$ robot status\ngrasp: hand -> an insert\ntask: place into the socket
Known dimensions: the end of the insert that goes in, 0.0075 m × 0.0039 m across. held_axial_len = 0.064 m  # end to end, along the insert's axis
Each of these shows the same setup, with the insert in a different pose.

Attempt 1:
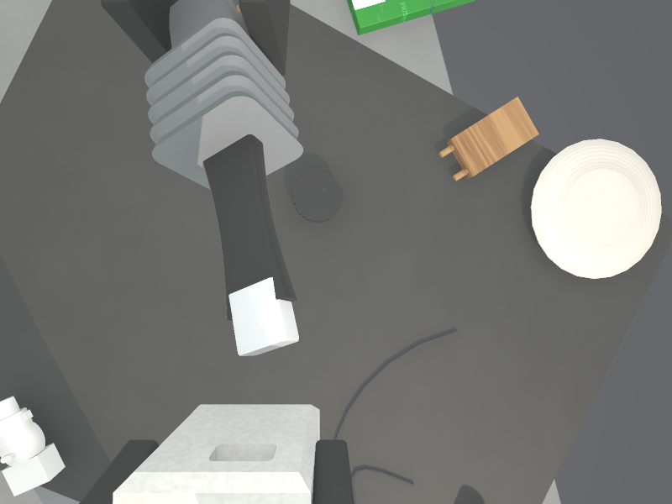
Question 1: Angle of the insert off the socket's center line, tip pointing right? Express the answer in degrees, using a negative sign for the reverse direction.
10

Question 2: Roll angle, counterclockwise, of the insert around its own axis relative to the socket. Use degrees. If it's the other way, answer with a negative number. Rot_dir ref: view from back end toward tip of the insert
-24

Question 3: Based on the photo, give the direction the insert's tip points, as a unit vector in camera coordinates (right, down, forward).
[0.25, 0.91, -0.33]

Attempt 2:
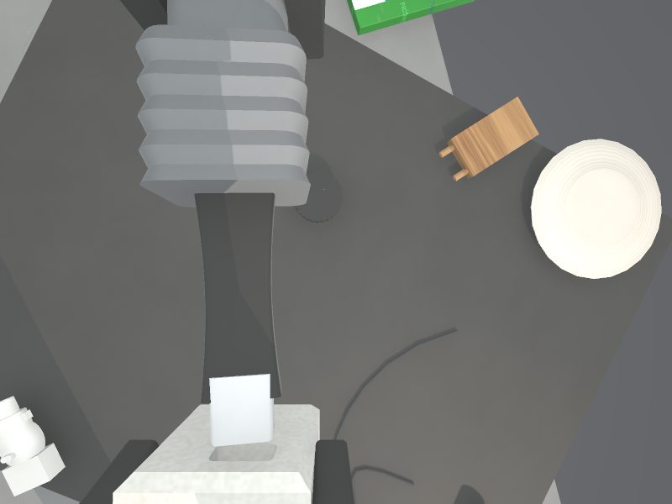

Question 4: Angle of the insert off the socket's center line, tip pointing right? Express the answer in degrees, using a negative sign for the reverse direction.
2

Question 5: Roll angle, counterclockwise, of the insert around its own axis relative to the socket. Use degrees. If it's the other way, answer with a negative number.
7

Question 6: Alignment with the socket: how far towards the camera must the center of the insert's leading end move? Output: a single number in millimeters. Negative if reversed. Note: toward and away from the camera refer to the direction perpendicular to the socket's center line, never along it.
0.1

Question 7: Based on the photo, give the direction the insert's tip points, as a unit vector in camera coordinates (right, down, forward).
[0.03, 1.00, -0.01]

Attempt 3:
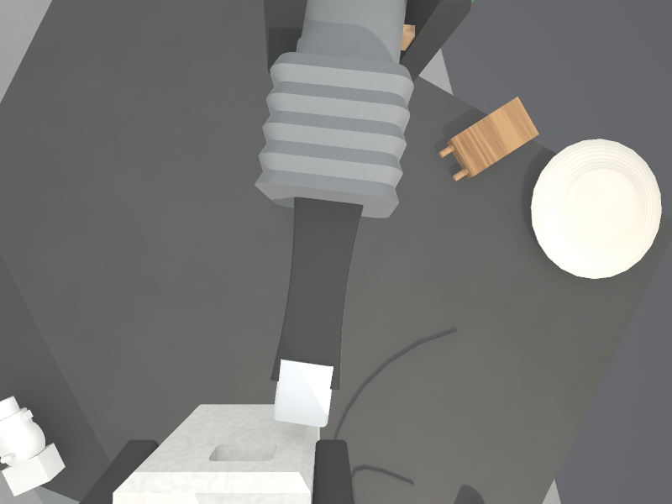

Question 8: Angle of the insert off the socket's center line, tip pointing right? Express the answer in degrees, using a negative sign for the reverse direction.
-7

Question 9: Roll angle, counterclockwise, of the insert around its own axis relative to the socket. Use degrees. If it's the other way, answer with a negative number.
-3

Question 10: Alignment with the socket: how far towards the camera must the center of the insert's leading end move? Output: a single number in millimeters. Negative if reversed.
3.9

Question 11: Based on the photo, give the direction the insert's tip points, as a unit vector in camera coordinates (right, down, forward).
[-0.13, 0.99, -0.02]

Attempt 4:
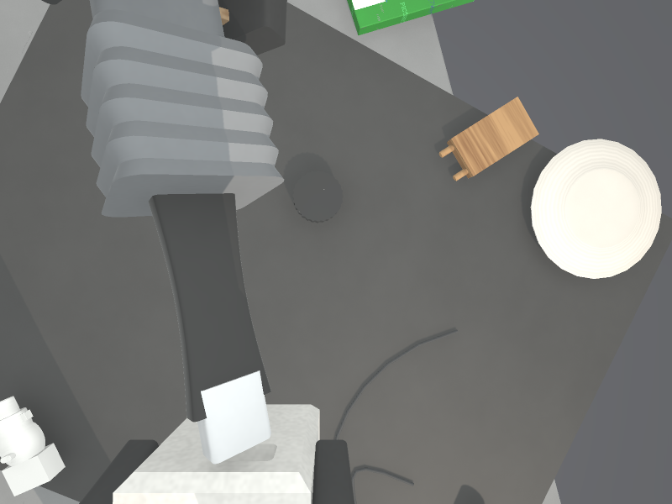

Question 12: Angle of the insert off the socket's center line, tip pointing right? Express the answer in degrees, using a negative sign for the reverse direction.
10

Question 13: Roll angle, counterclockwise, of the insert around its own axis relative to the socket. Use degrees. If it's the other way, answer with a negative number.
38

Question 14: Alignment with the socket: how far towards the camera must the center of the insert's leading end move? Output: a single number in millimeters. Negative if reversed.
-2.0

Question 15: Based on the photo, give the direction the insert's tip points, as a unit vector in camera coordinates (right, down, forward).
[0.19, 0.98, -0.03]
